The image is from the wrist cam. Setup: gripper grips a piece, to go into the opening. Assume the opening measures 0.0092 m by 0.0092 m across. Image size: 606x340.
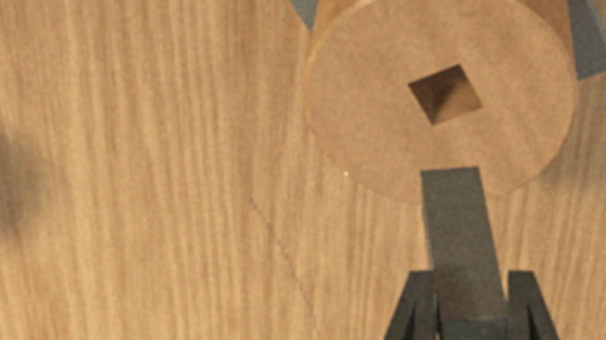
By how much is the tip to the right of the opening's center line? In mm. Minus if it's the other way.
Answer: 0.9
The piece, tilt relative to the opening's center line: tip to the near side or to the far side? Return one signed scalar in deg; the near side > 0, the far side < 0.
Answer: 1
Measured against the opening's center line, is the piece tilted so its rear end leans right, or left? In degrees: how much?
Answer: 7° right
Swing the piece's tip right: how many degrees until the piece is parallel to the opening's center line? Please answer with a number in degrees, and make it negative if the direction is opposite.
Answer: 7
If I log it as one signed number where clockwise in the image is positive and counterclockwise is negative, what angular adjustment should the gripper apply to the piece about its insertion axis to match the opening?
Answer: -25°
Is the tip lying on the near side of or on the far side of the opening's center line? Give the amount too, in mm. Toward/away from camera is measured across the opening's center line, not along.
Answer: 3.3 mm to the near side
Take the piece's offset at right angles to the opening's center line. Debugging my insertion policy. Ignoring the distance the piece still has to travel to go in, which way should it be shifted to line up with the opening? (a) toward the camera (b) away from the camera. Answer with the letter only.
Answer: b
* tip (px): [449, 189]
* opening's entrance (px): [445, 95]
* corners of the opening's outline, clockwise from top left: [406, 83], [459, 63], [484, 107], [432, 126]
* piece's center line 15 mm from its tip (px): [462, 265]
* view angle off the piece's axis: 41°
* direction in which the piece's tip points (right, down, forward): [-0.12, -0.70, 0.70]
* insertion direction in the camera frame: [0.00, -0.69, 0.72]
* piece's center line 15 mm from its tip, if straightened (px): [448, 264]
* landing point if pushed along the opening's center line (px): [452, 78]
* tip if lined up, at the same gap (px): [442, 207]
